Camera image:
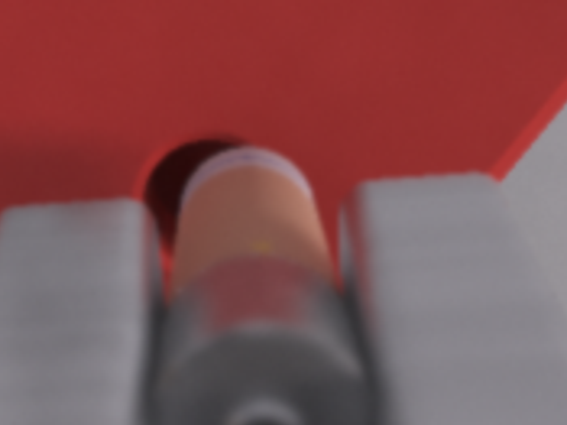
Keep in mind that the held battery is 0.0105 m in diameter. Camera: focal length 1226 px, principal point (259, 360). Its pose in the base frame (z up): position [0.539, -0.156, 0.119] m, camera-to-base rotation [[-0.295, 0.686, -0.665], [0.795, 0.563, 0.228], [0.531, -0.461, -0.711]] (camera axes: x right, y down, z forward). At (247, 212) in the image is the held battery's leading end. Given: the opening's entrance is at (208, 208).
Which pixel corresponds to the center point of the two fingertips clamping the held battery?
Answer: (253, 293)
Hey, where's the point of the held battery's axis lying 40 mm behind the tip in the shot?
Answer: (261, 401)
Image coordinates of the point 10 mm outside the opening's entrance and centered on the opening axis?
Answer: (207, 238)
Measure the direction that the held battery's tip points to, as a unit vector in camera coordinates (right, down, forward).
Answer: [-0.03, -0.34, 0.94]
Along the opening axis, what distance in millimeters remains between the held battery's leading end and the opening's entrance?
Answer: Unclear when looking along the axis: about 0 to 10 mm. A look from the side would settle it.
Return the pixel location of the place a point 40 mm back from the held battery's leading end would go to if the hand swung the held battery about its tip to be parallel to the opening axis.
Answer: (261, 401)
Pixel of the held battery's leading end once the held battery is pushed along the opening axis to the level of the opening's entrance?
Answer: (246, 199)
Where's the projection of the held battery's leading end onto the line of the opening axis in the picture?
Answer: (207, 222)
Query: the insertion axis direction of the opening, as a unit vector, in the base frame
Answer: [-0.85, 0.00, -0.52]
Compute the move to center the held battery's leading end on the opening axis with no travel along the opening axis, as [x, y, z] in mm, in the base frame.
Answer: [1.3, -2.1, -2.1]
